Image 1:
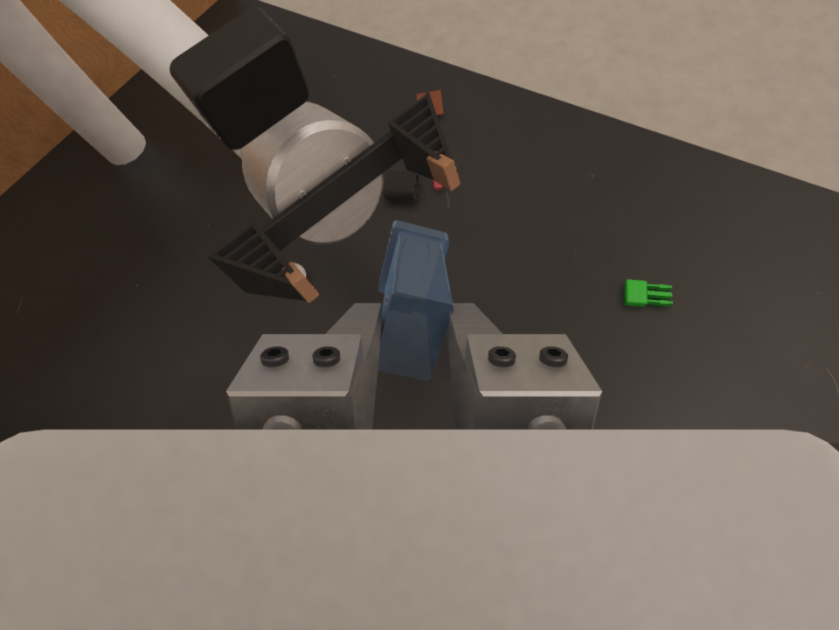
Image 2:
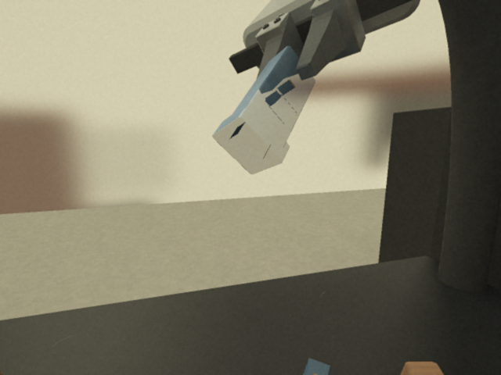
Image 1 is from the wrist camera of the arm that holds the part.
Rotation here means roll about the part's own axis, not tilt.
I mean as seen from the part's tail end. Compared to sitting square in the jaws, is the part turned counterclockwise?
no

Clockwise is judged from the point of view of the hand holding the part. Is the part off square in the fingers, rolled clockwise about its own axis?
yes

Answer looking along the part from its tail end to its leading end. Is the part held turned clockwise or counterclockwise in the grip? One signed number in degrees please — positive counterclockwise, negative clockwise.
-14.5
